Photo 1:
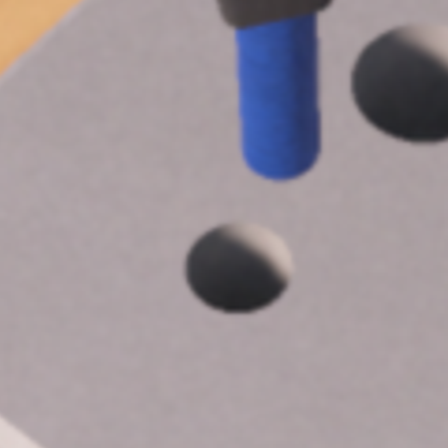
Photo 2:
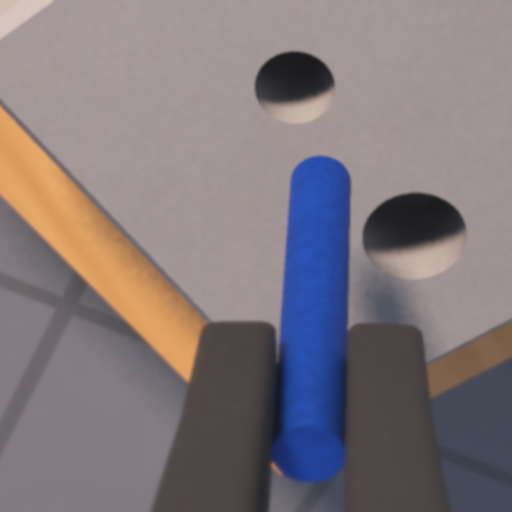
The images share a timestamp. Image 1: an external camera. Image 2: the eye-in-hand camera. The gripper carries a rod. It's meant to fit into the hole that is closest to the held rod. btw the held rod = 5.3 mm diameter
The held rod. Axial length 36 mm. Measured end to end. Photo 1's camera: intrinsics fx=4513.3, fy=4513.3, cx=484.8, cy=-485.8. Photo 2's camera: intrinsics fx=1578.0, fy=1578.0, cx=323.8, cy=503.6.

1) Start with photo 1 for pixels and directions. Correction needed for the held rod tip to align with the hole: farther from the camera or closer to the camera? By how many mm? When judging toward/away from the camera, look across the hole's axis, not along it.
closer, 3.2 mm
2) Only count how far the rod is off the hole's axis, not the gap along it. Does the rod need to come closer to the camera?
Yes.
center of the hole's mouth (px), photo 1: (238, 267)
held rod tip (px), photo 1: (281, 147)
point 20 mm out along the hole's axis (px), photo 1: (237, 98)
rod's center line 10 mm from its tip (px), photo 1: (278, 62)
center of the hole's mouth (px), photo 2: (294, 87)
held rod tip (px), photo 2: (320, 182)
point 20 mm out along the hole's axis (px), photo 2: (290, 216)
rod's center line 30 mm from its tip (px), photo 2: (310, 402)
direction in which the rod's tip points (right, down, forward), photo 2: [0.02, -0.69, 0.73]
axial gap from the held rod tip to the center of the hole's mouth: 9.7 mm
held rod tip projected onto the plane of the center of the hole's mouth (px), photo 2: (321, 122)
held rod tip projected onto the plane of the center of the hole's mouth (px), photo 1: (281, 227)
